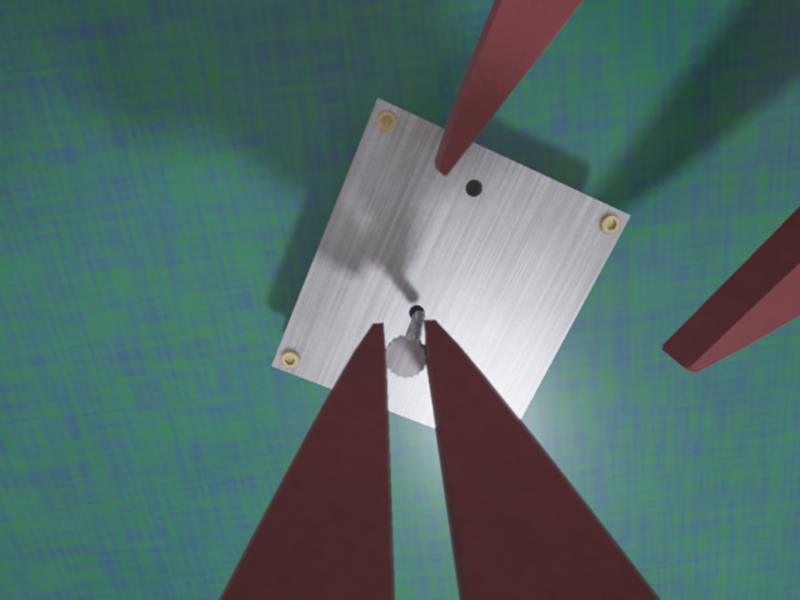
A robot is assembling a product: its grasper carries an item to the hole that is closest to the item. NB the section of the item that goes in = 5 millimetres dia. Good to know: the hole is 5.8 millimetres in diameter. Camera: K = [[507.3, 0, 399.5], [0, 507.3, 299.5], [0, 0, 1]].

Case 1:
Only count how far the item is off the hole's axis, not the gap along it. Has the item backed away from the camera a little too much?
No

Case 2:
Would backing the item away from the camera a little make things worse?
No

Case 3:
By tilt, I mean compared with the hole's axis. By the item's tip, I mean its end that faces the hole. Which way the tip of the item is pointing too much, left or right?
It points too much to the right.

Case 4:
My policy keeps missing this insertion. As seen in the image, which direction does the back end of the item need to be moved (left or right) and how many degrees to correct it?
Right, 10 degrees

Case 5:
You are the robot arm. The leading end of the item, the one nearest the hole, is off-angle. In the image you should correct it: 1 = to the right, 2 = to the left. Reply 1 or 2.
2
